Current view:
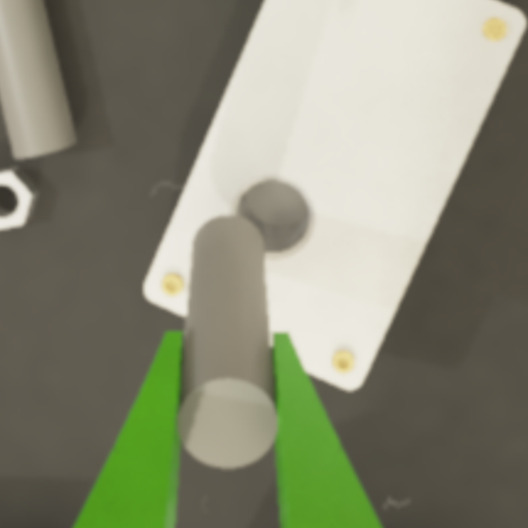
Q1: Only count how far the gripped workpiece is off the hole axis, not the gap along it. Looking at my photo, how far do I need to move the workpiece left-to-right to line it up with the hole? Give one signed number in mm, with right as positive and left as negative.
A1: +6.7 mm
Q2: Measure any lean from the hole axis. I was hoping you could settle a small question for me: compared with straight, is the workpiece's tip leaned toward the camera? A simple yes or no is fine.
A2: Yes
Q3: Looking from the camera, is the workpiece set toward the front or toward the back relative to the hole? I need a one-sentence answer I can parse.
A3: It is set toward the back.
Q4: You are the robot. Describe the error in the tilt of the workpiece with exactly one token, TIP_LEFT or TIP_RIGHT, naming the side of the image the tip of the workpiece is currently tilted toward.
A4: TIP_LEFT
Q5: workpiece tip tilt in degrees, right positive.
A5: -9
